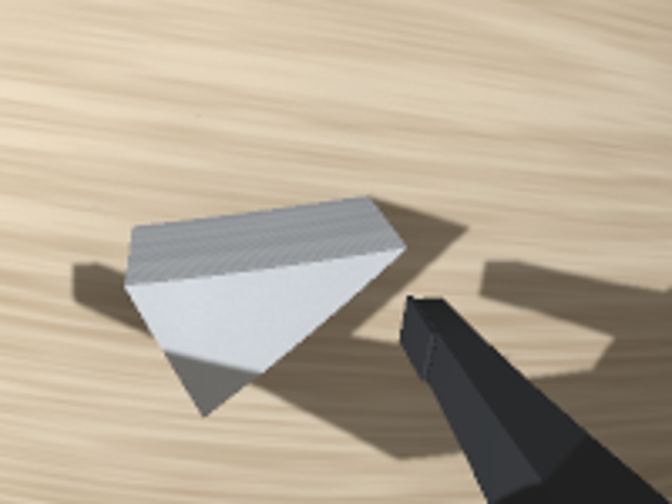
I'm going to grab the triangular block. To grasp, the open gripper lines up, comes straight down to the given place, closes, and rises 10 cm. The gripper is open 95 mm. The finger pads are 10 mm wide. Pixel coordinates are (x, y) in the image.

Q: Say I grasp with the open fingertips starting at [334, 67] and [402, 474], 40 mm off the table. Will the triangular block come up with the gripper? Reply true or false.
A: false
